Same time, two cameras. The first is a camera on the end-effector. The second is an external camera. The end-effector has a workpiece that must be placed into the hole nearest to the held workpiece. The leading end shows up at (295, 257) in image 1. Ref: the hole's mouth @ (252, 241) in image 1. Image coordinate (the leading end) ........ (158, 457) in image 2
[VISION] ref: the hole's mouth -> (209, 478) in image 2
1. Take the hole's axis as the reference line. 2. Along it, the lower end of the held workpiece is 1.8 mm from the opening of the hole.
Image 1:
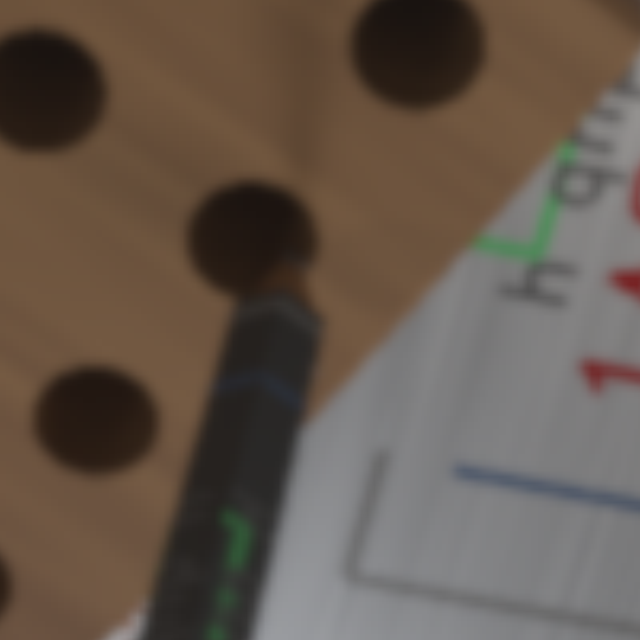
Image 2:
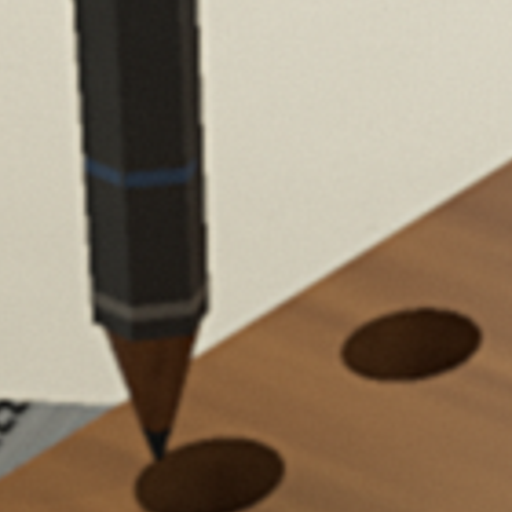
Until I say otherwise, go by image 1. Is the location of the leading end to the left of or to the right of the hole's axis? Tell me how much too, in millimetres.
right, 3.6 mm
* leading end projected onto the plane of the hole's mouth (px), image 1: (294, 247)
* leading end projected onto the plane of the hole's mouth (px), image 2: (163, 477)

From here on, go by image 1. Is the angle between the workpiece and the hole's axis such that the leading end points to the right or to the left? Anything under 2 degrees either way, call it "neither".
right

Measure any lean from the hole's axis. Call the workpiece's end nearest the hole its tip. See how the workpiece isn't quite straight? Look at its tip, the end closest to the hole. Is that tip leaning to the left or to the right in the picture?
Right
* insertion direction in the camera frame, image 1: [0.12, -0.41, 0.90]
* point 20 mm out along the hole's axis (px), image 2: (156, 247)

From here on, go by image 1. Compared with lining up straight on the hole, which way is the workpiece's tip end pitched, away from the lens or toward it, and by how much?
Toward the lens, 6°

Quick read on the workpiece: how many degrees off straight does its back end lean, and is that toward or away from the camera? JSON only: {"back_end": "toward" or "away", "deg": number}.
{"back_end": "away", "deg": 6}

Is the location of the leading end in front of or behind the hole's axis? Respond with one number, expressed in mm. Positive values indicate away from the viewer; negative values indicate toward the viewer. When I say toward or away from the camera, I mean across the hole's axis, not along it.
0.7
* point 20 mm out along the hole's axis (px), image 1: (251, 352)
